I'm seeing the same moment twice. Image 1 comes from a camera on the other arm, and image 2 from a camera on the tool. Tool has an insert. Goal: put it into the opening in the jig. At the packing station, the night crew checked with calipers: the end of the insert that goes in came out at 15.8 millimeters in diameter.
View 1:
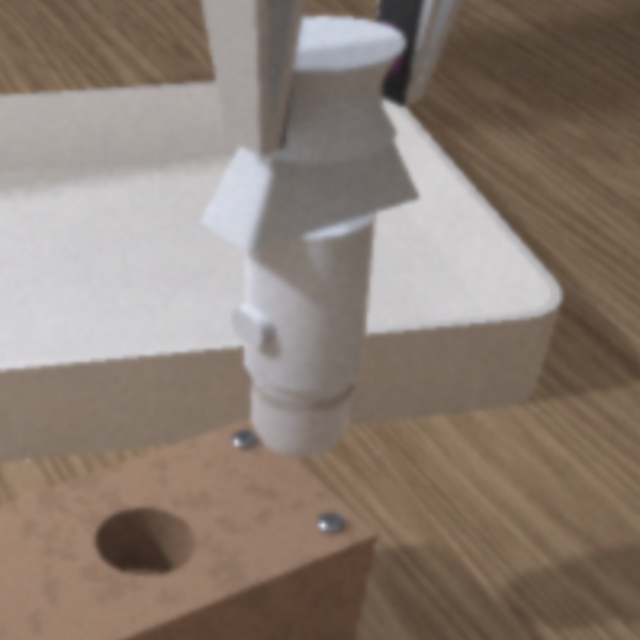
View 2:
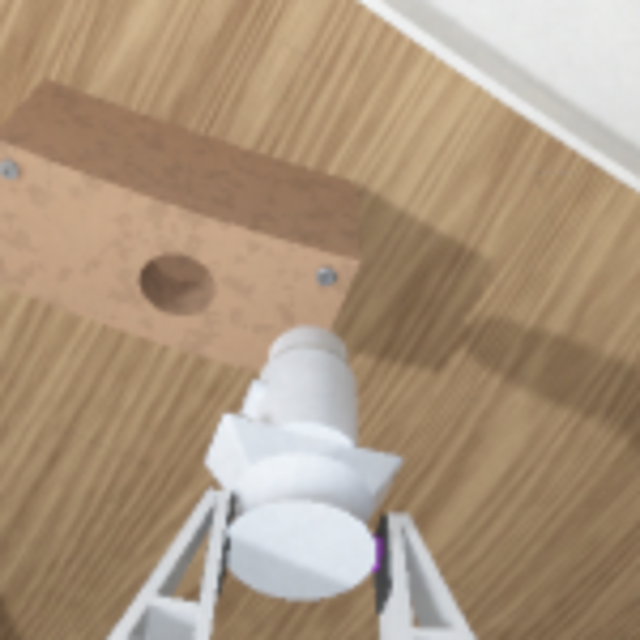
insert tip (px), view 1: (299, 434)
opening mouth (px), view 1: (145, 540)
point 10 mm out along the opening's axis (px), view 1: (147, 493)
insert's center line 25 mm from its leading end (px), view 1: (306, 298)
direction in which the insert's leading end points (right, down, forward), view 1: [0.05, 0.78, 0.62]
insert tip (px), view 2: (309, 351)
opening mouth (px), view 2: (177, 285)
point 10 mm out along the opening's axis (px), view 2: (169, 310)
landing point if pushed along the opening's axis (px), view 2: (310, 323)
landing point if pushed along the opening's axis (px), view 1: (292, 483)

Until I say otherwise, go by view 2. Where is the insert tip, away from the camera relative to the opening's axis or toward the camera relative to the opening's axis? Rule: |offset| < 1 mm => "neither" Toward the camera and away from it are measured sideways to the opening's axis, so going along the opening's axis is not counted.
away

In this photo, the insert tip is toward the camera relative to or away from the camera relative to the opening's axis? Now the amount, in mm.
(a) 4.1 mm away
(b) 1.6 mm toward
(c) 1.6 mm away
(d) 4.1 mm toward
a

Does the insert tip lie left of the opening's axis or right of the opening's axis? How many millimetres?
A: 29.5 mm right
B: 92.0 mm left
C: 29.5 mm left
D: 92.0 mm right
A

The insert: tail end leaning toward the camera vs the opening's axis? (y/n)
yes

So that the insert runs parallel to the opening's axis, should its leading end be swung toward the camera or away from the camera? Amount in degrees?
5 degrees toward
